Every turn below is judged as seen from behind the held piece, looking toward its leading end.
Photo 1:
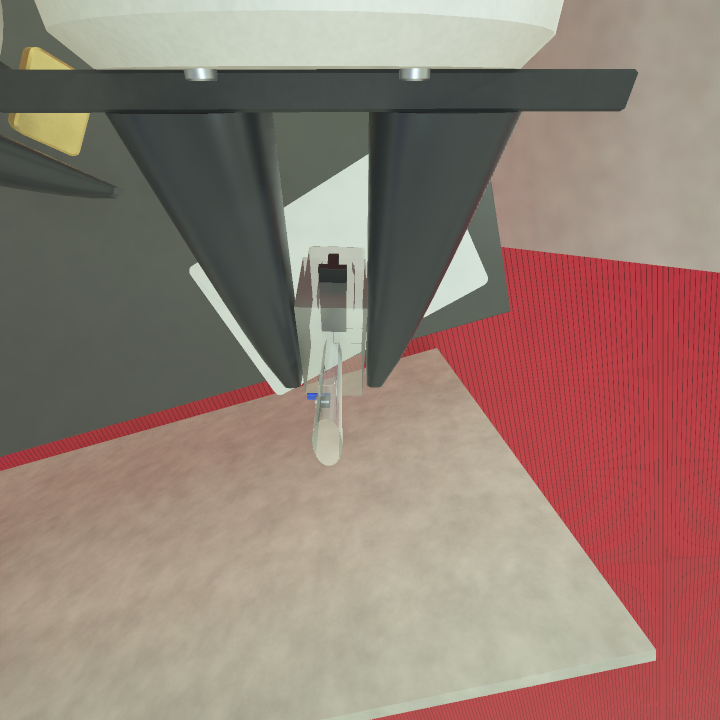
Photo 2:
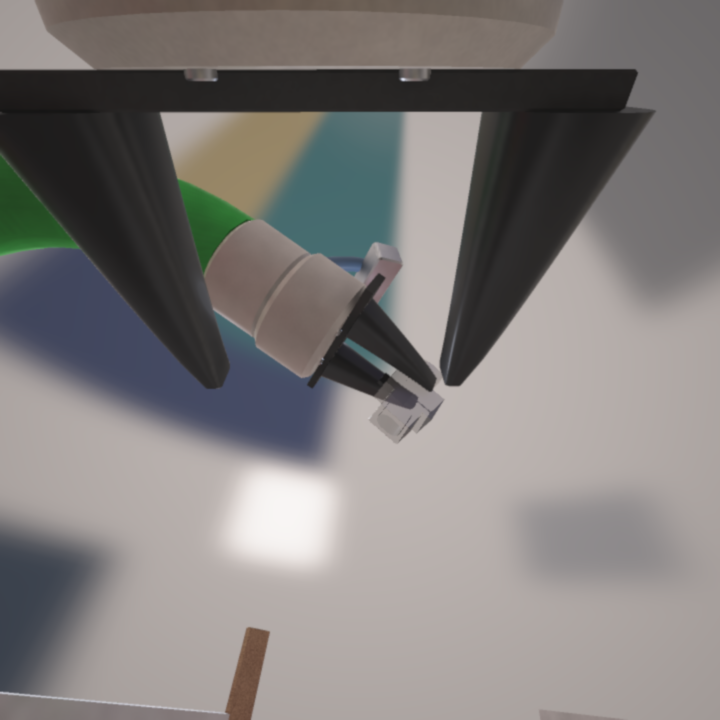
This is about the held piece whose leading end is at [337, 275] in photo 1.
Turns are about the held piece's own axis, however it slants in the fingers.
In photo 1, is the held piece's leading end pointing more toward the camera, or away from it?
Away

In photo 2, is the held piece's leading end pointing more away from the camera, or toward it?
Toward
